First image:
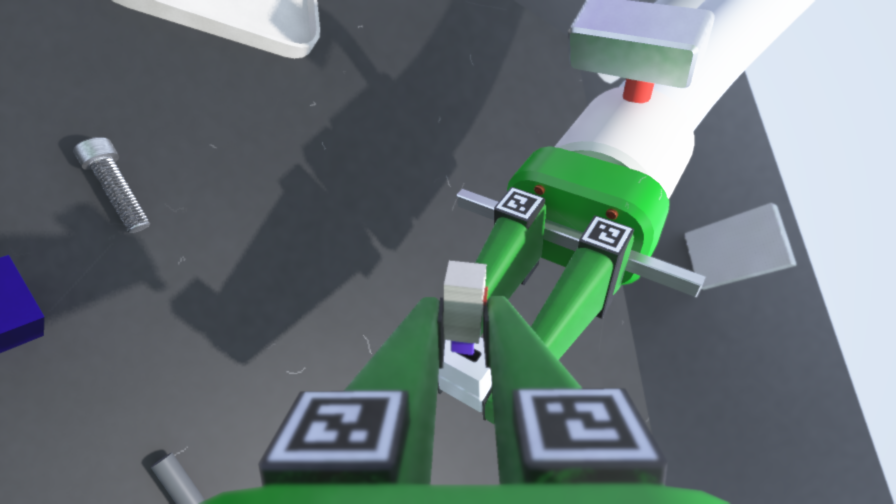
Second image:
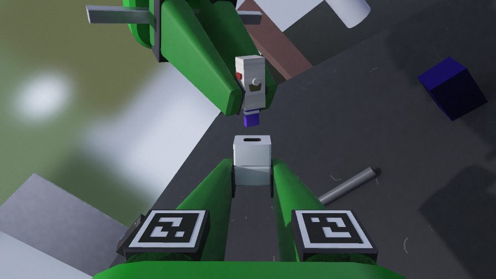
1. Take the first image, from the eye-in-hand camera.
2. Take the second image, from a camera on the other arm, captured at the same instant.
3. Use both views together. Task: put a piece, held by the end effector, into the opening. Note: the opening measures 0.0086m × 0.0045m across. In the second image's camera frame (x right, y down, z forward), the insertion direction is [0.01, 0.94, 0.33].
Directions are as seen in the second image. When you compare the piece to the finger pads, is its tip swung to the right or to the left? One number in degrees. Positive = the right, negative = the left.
3

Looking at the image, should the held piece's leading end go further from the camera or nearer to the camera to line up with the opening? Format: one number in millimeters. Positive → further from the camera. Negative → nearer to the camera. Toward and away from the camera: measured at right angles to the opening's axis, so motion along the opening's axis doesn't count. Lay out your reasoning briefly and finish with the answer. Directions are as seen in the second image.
The second image: tip at (251, 125), opening at (252, 139)
The first image: tip at (462, 349), opening at (468, 352)
Let g be the gap along the axis, d the offset away from the second image's camera, and s the offset to the right in the second image
s ≈ -0.2 mm
In the second image it looks 7.7 mm out along the axis: 0.94 g + 0.33 d = 7.7
In the first image it looks 1.0 mm out along the axis: 0.54 g - 0.7 d + 0.47 s = 1.0
Solving: g = 6.9 mm, d = 3.7 mm
So: -3.7

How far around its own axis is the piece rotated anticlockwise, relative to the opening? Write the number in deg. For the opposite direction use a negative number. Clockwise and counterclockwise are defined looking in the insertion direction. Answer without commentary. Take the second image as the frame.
25

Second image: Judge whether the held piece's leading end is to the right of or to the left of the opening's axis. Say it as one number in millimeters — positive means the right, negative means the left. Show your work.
Tip at (251, 125), opening at (252, 139)
Gap along the axis ≈ 6.9 mm
Pushed straight in, it lands at (251, 137)
Its miss has a component of 0.4 px to the left
Scale that way ≈ 1.9 px/mm
Offset = 0.4 / 1.9 = 0.2 mm
So: -0.2

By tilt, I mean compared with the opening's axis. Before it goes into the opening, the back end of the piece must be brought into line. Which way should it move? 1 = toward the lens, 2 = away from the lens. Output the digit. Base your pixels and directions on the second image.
2
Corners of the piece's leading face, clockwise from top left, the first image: (451, 344), (474, 346), (473, 355), (450, 352)
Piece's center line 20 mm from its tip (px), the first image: (464, 308)
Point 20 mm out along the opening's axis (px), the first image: (466, 317)
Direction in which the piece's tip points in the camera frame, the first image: [-0.01, 0.75, 0.66]
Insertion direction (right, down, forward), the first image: [0.06, 0.70, 0.72]
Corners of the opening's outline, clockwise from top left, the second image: (244, 138), (260, 138), (260, 141), (243, 141)
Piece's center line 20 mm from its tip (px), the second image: (250, 87)
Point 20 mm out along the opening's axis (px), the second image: (251, 101)
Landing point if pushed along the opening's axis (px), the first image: (463, 360)

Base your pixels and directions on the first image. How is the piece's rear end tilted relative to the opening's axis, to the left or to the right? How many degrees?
Right, 4 degrees
